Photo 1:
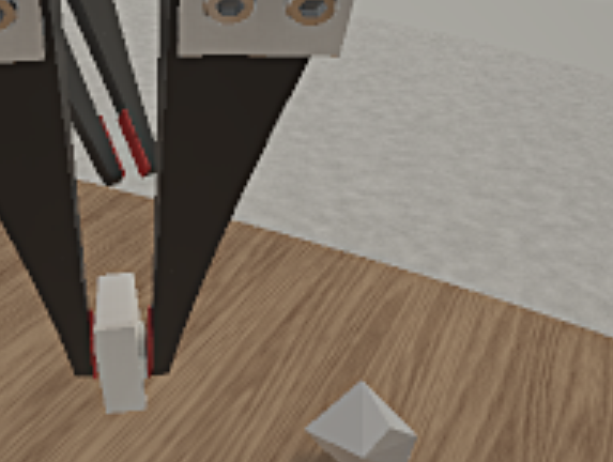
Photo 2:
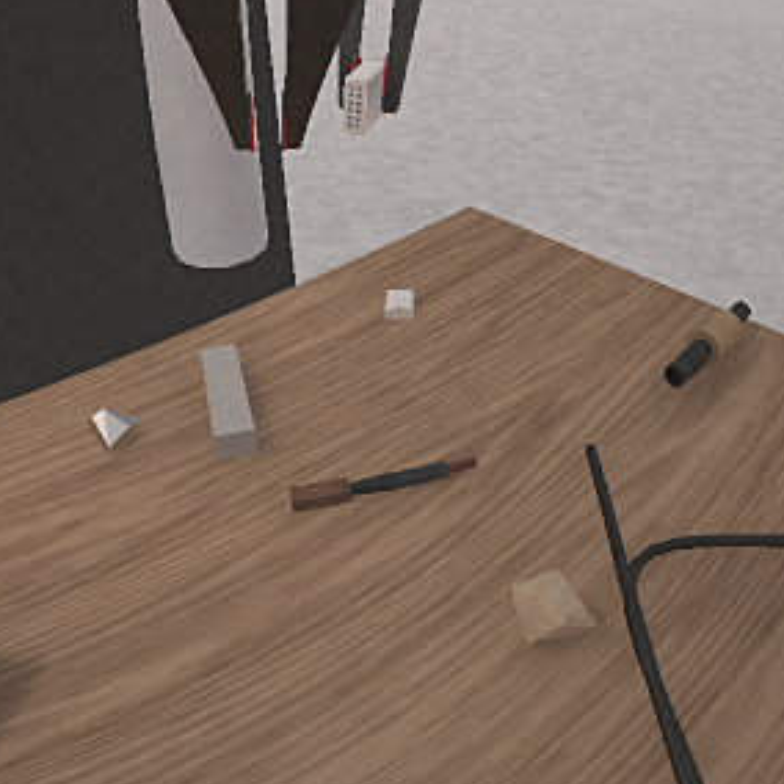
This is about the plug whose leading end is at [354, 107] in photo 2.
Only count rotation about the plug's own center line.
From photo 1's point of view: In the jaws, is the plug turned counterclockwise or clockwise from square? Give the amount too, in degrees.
Counterclockwise, 6 deg
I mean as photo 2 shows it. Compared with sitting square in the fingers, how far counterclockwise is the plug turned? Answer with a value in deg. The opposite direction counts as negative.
-6
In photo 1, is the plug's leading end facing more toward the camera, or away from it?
Away
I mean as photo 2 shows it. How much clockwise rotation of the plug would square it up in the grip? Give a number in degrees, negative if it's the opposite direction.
-6
